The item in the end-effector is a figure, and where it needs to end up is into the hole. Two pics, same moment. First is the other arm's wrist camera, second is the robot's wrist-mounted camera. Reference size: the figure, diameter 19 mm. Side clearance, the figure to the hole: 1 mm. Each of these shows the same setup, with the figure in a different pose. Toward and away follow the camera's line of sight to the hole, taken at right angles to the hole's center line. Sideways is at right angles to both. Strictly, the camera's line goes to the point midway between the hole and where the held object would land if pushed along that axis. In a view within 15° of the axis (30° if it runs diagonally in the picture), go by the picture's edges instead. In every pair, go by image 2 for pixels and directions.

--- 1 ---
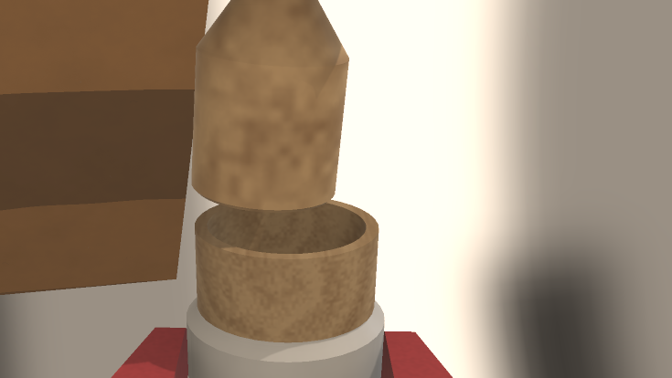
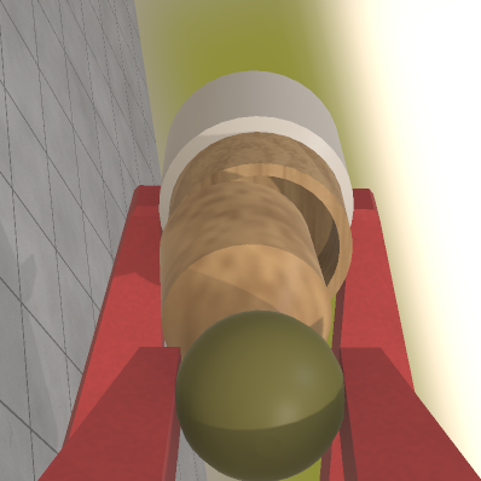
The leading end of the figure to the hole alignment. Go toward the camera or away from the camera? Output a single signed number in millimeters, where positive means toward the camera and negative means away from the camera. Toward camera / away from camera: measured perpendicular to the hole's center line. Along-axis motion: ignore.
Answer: -2.3
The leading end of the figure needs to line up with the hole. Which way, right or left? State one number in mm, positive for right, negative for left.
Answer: 3.0
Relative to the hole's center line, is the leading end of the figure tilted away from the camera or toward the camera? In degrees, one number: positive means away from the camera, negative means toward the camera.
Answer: -1
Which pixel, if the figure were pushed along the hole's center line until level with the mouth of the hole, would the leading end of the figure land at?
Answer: (234, 235)
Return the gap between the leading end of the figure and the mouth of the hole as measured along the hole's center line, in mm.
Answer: 4.1 mm

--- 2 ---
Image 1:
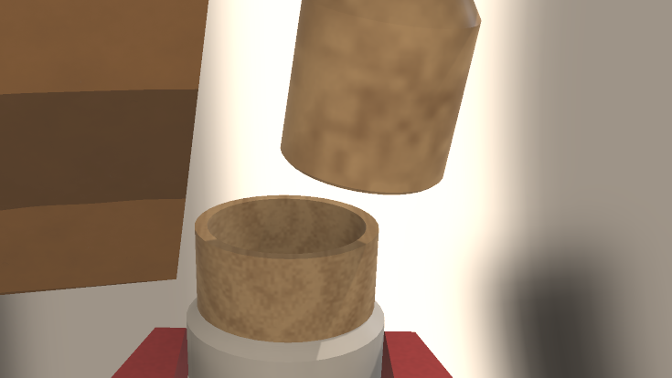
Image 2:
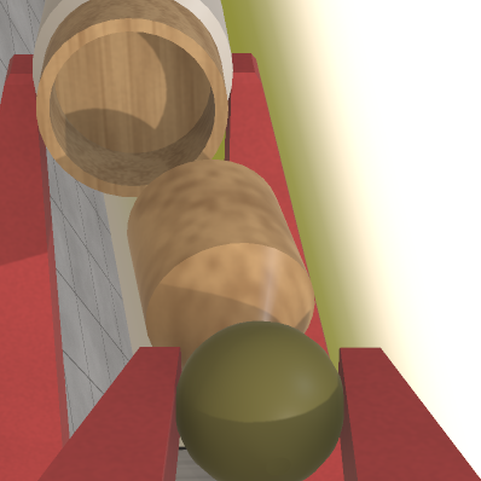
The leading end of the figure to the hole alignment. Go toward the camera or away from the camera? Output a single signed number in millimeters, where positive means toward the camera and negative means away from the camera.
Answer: 10.3
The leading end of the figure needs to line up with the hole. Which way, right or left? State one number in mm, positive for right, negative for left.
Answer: -8.1
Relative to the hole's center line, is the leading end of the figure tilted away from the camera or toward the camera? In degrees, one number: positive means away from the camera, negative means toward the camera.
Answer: -6
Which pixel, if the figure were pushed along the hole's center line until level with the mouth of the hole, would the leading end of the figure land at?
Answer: (199, 182)
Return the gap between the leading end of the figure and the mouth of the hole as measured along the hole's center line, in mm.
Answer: 11.4 mm

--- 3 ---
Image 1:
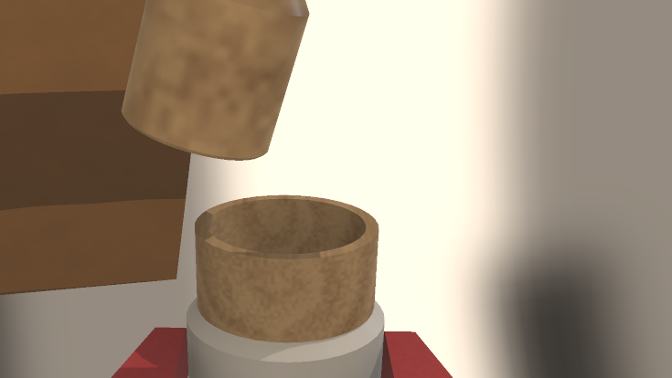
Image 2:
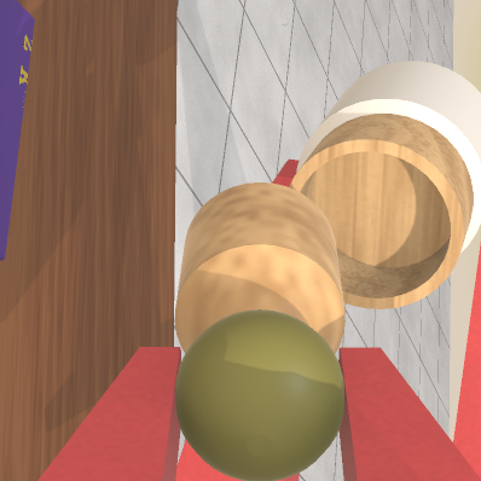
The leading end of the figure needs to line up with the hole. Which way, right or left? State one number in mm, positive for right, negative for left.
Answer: 10.6
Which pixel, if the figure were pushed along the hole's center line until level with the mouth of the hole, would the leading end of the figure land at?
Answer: (285, 214)
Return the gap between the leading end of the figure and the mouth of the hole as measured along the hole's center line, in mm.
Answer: 12.2 mm

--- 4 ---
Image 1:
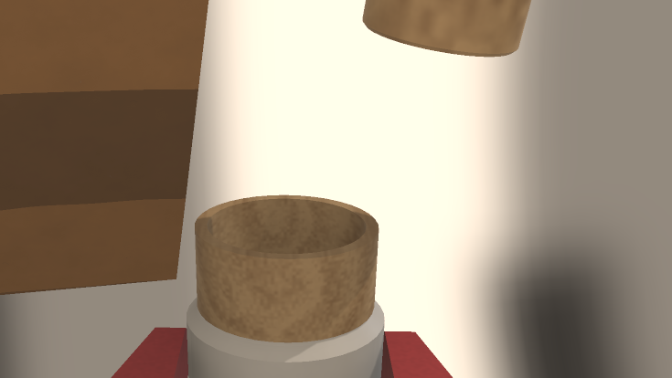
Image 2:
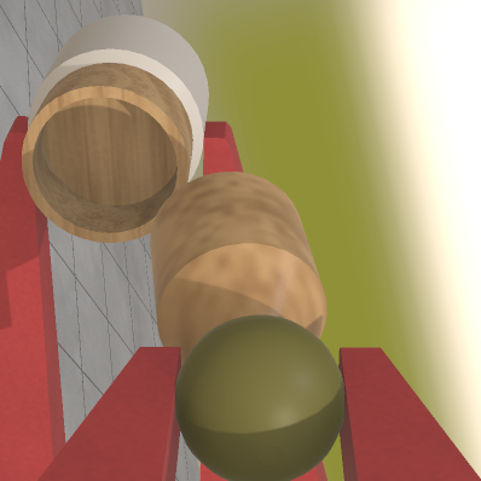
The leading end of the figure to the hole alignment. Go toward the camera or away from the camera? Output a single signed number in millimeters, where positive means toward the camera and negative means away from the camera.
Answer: -4.0
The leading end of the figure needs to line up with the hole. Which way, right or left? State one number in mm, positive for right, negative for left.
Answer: -17.6
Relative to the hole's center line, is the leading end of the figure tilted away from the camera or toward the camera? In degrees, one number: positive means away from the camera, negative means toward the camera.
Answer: -3
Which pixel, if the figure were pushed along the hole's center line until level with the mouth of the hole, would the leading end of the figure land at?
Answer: (230, 166)
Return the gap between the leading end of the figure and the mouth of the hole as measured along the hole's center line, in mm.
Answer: 24.2 mm

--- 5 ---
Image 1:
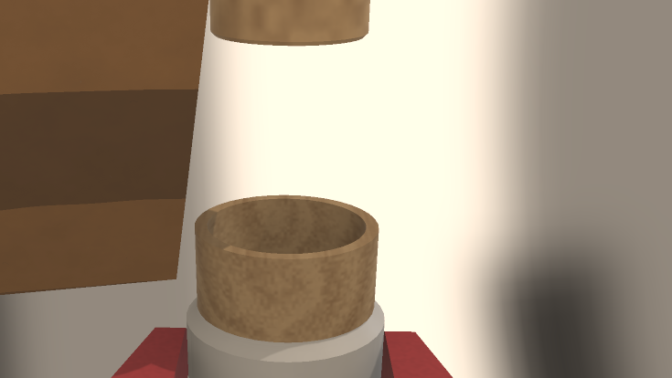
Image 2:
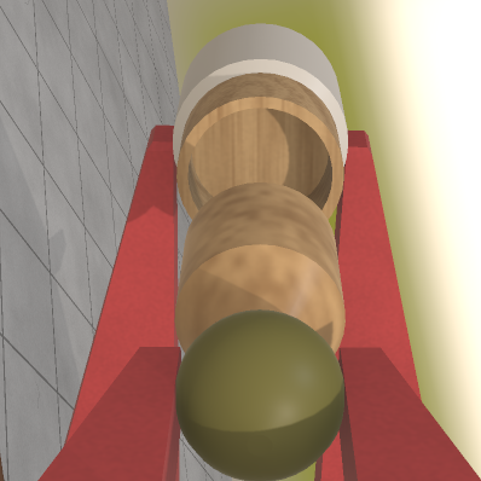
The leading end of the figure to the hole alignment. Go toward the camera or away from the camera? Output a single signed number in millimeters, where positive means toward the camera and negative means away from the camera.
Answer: 0.0
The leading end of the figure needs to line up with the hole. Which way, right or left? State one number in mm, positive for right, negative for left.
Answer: 0.0
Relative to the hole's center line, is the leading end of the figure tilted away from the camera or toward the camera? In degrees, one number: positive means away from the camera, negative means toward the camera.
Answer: 0
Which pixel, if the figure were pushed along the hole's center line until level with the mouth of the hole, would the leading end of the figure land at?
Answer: (260, 177)
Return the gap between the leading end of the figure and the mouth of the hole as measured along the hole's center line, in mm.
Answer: 24.3 mm

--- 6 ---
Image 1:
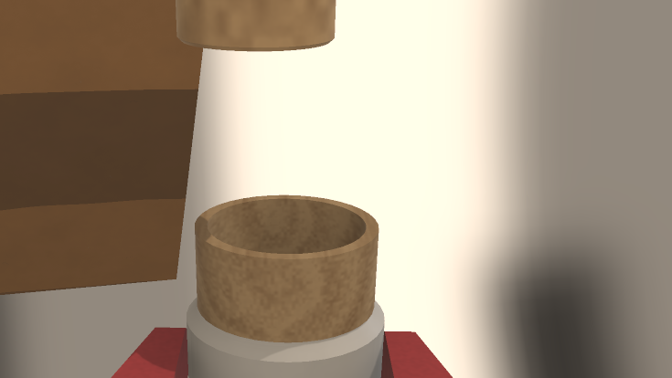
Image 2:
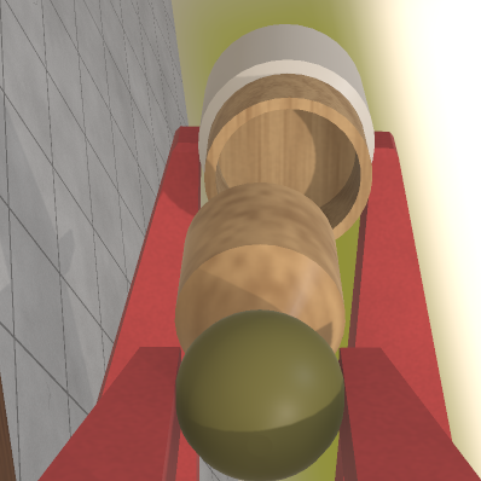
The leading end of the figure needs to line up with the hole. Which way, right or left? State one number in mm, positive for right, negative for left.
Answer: 4.0
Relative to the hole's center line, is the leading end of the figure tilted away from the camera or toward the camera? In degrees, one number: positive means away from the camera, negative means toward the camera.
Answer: 0
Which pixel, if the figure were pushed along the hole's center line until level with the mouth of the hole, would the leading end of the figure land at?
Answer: (260, 178)
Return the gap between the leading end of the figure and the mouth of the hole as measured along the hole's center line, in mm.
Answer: 23.7 mm
